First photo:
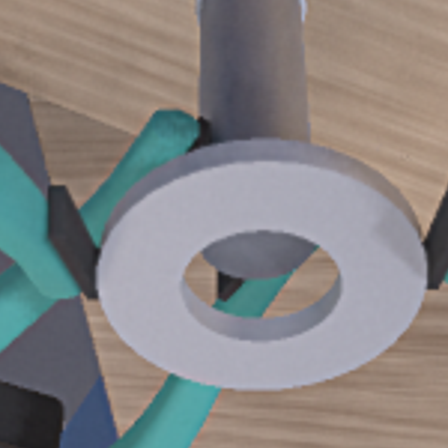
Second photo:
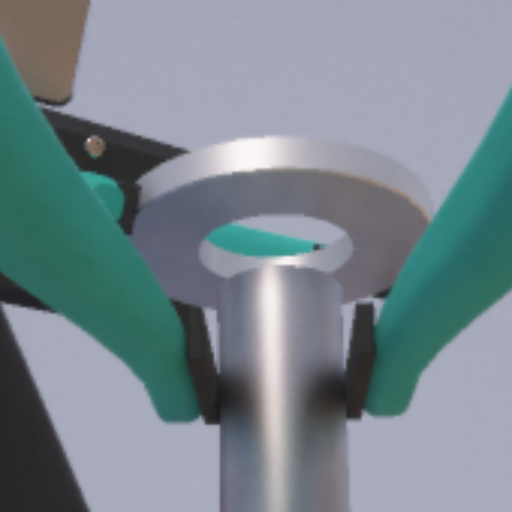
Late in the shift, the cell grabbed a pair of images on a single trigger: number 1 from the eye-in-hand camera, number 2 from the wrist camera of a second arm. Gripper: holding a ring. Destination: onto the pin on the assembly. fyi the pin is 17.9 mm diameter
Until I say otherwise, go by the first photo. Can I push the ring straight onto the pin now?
Yes. It's lined up and straight, so slide it straight on.
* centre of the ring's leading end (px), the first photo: [260, 265]
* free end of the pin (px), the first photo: [257, 237]
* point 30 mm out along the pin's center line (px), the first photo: [261, 399]
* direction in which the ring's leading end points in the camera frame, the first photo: [0.01, -0.80, 0.60]
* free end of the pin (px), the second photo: [279, 292]
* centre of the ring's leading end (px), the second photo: [275, 251]
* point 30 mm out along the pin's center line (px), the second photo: [274, 104]
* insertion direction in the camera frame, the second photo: [0.02, 0.98, -0.21]
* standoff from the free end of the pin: 7.0 mm
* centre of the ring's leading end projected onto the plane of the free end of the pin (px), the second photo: [276, 296]
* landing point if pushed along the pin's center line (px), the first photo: [259, 231]
